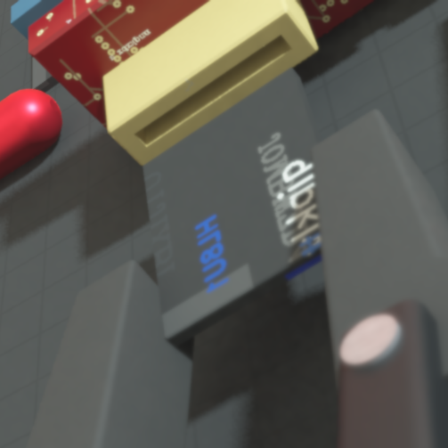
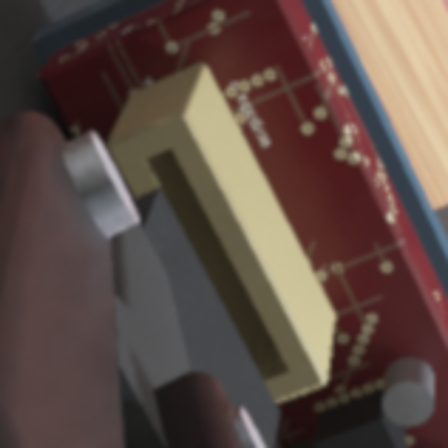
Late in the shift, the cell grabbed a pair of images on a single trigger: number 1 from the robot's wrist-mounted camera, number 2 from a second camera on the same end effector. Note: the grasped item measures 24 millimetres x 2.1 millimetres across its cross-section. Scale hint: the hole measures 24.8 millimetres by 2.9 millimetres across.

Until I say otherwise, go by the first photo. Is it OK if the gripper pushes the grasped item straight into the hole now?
Yes. It's lined up and straight, so guide it straight in.
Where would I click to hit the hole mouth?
x=211, y=92
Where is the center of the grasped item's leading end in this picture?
x=219, y=121
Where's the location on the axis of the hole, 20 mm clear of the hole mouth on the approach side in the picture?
x=232, y=183
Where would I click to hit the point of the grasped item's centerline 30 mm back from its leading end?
x=255, y=278
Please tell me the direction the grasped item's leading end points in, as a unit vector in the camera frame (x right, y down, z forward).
[-0.14, -0.67, 0.73]
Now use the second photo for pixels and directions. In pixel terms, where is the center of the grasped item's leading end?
x=211, y=305
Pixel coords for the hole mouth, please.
x=218, y=268
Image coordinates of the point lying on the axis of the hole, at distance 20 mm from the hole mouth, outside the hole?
x=189, y=373
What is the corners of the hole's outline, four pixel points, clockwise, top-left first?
x=143, y=160, x=171, y=148, x=290, y=371, x=262, y=382
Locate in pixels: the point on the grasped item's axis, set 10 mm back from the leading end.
x=196, y=359
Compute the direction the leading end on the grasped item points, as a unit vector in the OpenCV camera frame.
[0.22, -0.34, 0.91]
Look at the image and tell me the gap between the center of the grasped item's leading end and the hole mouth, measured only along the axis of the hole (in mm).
7.3 mm
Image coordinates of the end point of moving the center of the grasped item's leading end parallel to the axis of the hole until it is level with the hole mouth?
x=221, y=270
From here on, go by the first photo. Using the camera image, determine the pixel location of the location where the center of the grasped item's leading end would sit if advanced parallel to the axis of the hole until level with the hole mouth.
x=212, y=90
